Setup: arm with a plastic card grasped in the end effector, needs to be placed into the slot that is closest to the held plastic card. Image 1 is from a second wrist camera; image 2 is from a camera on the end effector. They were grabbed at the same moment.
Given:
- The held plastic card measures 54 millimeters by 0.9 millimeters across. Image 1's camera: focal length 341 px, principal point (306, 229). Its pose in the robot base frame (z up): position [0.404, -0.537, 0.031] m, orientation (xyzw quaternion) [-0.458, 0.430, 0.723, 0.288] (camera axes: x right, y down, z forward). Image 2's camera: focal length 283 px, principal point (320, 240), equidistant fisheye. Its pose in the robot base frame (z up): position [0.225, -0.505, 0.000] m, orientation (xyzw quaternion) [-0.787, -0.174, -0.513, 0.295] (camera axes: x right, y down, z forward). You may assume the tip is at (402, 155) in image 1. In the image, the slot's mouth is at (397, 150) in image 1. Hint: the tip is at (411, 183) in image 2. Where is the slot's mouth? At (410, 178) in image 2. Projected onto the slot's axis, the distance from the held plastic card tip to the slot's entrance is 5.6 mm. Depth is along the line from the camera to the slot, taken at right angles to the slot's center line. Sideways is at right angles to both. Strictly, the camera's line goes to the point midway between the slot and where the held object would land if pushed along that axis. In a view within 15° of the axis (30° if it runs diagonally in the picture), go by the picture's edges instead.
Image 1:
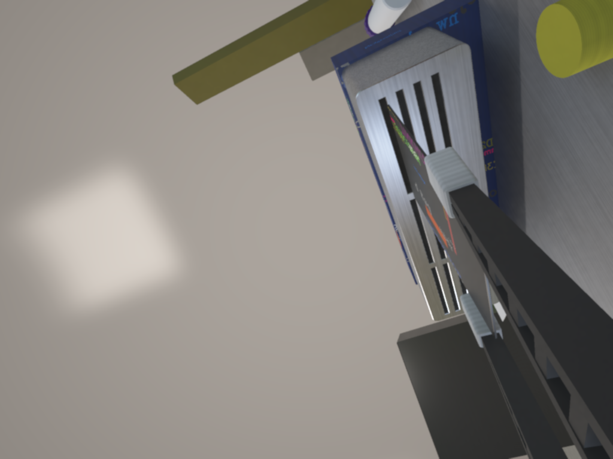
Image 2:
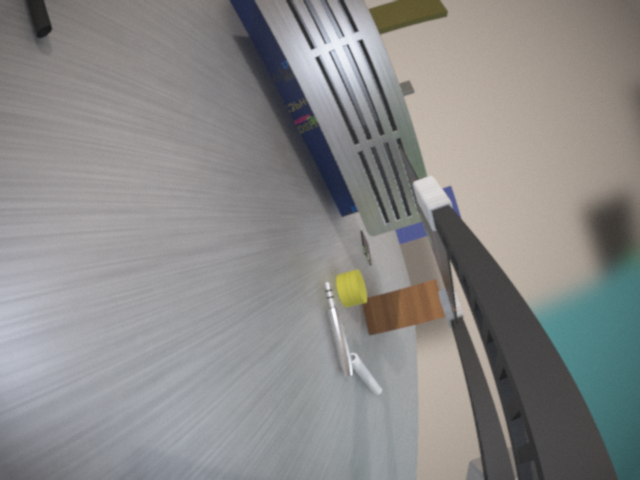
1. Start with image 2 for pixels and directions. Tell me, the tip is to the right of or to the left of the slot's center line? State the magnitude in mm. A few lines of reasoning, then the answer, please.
Tip at (411, 183), slot at (410, 178)
Gap along the axis ≈ 5.6 mm
Pushed straight in, it lands at (409, 179)
Its miss has a component of 1.4 px to the left
Scale that way ≈ 1.55 px/mm
Offset = 1.4 / 1.55 = 0.9 mm
Final answer: left, 0.9 mm

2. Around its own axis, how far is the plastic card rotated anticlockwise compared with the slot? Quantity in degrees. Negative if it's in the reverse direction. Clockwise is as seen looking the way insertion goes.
0

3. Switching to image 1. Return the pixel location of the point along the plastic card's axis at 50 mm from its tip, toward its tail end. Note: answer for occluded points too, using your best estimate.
(441, 217)

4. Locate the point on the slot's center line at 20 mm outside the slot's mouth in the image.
(409, 170)

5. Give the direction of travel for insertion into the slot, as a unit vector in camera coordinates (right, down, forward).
[-0.07, -0.63, 0.77]

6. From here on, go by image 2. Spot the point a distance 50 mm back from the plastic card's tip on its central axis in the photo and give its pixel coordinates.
(431, 231)

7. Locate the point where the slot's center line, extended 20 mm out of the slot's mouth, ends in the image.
(417, 193)

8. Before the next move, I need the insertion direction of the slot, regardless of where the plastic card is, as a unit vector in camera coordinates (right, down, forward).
[0.06, -0.62, 0.78]

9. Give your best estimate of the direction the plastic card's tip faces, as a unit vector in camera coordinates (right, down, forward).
[0.07, -0.62, 0.78]

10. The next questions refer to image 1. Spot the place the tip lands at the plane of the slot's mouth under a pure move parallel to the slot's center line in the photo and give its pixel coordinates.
(399, 149)

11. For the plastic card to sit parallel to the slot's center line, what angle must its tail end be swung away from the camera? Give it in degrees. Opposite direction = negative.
0
